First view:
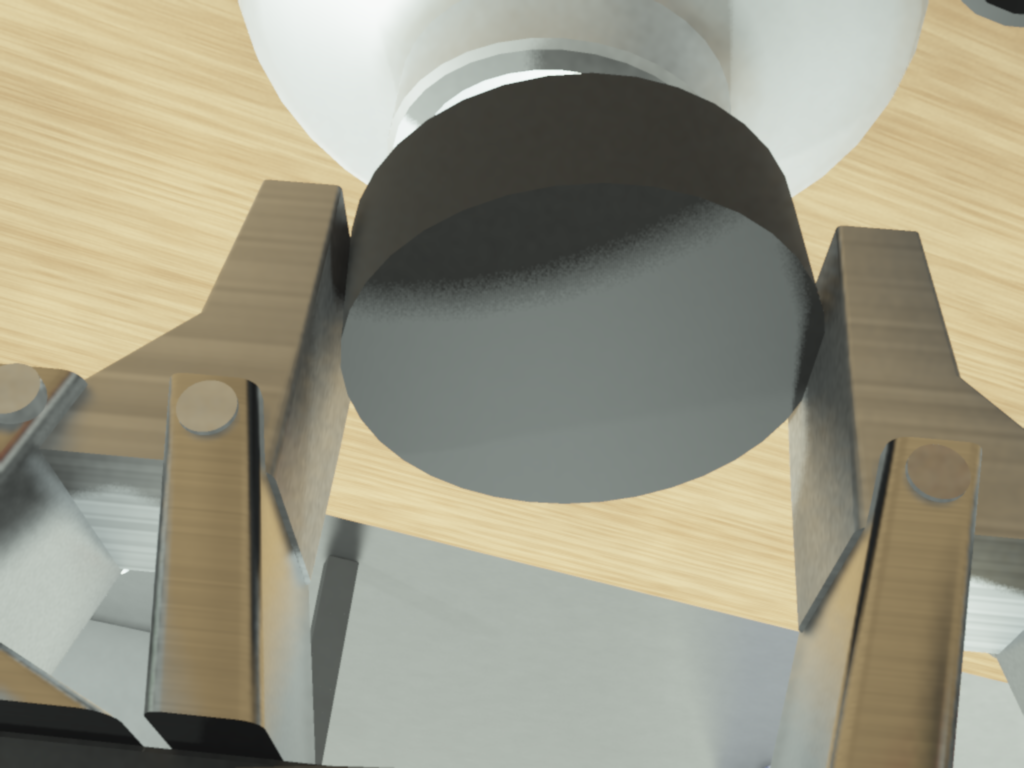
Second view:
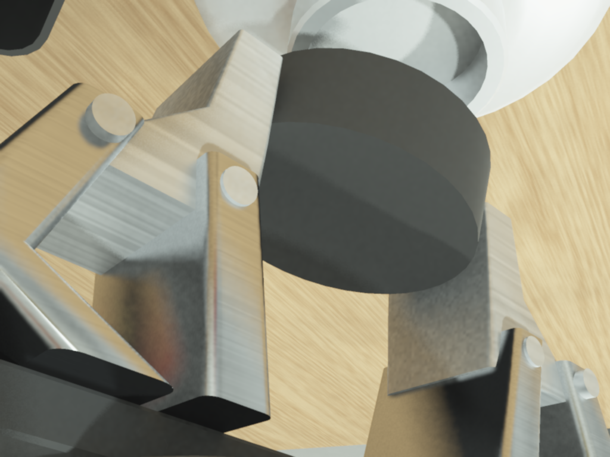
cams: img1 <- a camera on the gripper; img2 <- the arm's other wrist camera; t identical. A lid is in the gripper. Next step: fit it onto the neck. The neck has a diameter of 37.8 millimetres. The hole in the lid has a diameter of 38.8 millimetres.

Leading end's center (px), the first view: [572, 257]
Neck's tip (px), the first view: [556, 178]
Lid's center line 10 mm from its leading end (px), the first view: [578, 332]
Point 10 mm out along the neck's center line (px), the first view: [549, 248]
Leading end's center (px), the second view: [355, 150]
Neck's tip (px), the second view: [394, 71]
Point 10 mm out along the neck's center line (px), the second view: [393, 114]
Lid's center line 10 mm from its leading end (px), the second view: [340, 198]
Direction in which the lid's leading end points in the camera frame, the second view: [0.27, -0.81, 0.52]
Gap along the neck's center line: 16 mm
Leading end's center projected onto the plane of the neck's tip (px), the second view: [359, 81]
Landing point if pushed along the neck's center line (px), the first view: [582, 141]
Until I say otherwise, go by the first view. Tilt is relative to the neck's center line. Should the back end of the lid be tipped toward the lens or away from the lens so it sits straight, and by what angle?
Away from the lens, 8°
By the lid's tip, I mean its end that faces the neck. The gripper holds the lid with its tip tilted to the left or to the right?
The tip is tilted to the left.
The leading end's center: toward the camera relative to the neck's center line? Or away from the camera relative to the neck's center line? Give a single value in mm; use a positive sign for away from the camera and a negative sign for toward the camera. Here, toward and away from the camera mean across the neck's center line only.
-6
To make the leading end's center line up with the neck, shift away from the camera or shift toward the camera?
Away
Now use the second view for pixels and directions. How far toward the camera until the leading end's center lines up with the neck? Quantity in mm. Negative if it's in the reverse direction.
3
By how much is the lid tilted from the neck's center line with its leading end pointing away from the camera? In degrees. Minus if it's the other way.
-1
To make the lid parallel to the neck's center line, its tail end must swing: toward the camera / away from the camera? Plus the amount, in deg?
1° toward
